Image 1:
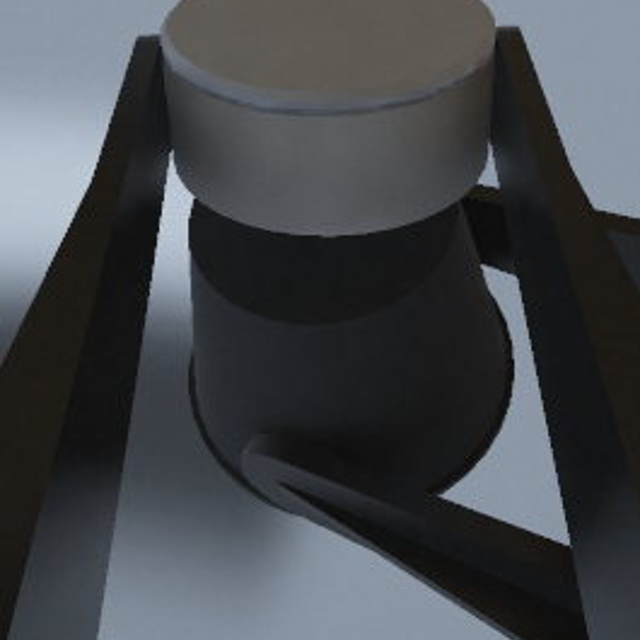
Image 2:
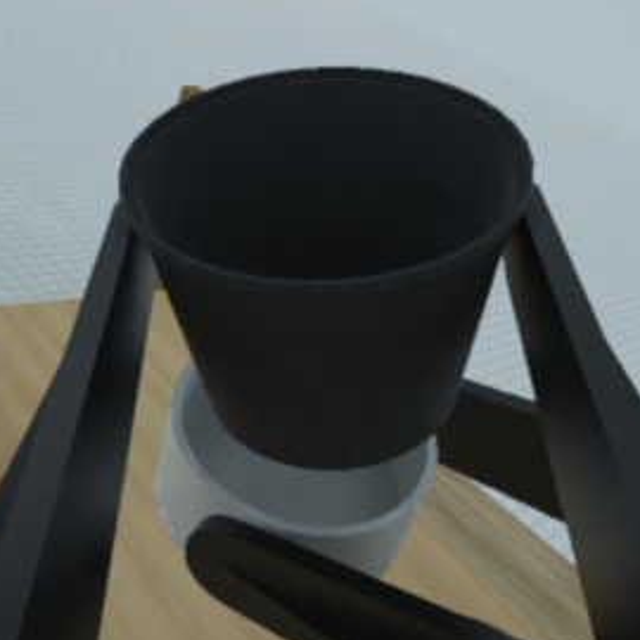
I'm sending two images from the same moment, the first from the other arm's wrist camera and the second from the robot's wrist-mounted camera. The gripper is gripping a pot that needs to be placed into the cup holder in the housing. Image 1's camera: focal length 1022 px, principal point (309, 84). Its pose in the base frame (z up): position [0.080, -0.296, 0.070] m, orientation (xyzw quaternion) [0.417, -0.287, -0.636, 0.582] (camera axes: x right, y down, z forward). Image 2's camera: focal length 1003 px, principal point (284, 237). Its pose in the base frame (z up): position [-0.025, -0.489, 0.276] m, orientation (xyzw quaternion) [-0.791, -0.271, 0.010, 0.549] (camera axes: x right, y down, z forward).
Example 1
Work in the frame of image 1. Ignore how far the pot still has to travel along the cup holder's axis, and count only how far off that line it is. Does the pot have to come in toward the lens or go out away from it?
out

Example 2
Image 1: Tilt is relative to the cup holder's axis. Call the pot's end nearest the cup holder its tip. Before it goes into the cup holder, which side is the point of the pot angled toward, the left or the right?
It's angled toward the left.

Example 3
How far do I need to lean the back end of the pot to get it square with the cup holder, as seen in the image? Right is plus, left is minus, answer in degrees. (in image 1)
-6°

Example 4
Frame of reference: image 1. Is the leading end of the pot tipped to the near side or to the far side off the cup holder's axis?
near side
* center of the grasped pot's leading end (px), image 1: (321, 209)
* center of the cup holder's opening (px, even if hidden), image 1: (330, 142)
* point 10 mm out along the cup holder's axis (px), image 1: (331, 190)
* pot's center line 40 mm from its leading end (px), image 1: (345, 337)
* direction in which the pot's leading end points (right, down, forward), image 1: [-0.13, -0.73, -0.67]
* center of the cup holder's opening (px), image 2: (306, 420)
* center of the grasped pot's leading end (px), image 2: (332, 374)
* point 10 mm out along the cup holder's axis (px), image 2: (317, 386)
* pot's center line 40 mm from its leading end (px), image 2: (325, 203)
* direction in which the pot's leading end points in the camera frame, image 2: [0.06, 0.81, 0.58]
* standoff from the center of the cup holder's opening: 12.9 mm
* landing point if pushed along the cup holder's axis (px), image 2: (317, 419)
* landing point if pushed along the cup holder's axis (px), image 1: (319, 147)

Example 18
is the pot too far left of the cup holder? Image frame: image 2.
no

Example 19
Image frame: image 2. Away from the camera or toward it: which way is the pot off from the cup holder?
away

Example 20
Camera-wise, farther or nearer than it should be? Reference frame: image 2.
Farther
